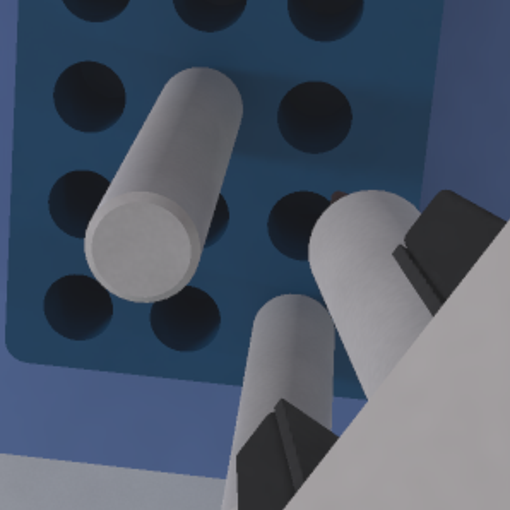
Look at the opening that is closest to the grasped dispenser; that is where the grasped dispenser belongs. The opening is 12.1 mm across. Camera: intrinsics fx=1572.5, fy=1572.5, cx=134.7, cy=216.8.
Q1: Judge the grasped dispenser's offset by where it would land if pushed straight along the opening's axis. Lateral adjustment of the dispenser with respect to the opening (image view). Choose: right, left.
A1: Left
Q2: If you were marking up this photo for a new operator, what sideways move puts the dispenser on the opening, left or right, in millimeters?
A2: Left, 4 mm
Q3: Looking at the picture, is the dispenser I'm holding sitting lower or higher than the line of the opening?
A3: higher
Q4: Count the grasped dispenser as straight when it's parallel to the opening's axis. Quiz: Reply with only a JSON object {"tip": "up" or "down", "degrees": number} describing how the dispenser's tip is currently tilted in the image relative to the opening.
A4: {"tip": "down", "degrees": 4}
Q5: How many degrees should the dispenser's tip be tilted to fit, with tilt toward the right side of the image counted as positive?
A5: 8°
